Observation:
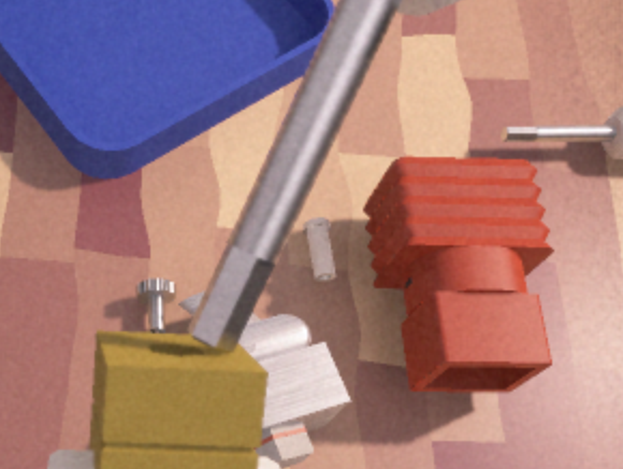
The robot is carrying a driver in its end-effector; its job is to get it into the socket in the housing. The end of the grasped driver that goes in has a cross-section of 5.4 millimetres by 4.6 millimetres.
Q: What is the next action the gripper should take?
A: Tilt the driver's tail end 20° left and 3° towards the camera, pivoting on its tip. Shift the driver 3 mm left. Then guide it straight in.

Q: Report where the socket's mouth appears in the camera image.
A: (175, 349)

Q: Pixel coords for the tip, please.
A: (208, 343)

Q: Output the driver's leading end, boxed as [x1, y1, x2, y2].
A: [186, 332, 231, 354]

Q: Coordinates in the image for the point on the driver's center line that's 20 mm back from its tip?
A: (295, 158)

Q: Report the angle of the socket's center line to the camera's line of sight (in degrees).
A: 78

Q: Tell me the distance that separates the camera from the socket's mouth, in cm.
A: 9.2 cm

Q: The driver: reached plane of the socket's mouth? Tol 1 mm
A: Yes

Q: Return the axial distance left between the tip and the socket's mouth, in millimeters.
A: 1

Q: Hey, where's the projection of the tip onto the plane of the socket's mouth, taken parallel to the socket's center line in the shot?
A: (208, 351)

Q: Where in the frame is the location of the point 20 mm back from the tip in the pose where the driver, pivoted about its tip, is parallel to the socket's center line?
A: (227, 141)
